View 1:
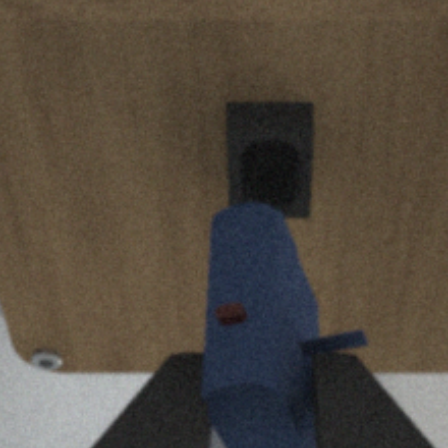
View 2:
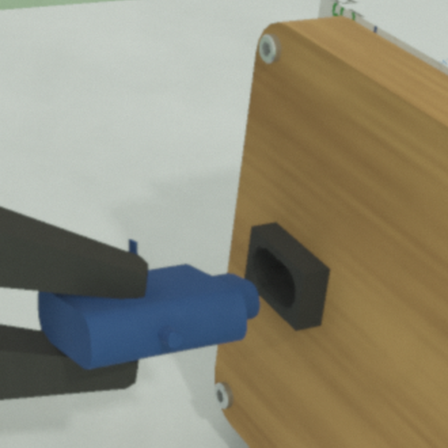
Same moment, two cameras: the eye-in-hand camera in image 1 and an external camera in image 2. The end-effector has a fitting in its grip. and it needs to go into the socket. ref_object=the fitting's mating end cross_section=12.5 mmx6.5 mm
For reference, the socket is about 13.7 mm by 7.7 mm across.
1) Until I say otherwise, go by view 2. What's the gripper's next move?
Tilt the fitting's tail end 3° nearer to the camera, pivoting on its leading end. Turn it 17° clockwise, as seen from its tail end. Move the fitting 2.0 mm toward the top of the picture and 2.1 mm further from the camera. Then push it straight in.
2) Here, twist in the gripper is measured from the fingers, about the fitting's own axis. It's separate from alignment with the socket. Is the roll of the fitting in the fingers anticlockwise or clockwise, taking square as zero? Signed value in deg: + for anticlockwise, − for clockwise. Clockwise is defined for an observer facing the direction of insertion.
+17
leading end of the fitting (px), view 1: [267, 234]
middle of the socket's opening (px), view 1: [269, 176]
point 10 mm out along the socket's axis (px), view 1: [270, 233]
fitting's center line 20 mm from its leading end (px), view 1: [265, 354]
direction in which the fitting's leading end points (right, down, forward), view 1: [0.01, -0.76, 0.64]
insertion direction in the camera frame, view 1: [0.00, -0.79, 0.61]
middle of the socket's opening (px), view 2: [273, 277]
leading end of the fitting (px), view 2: [242, 295]
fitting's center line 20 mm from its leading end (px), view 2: [136, 313]
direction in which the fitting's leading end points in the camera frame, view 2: [0.92, -0.10, 0.38]
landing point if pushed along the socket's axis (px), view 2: [281, 287]
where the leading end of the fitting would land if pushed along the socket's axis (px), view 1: [267, 190]
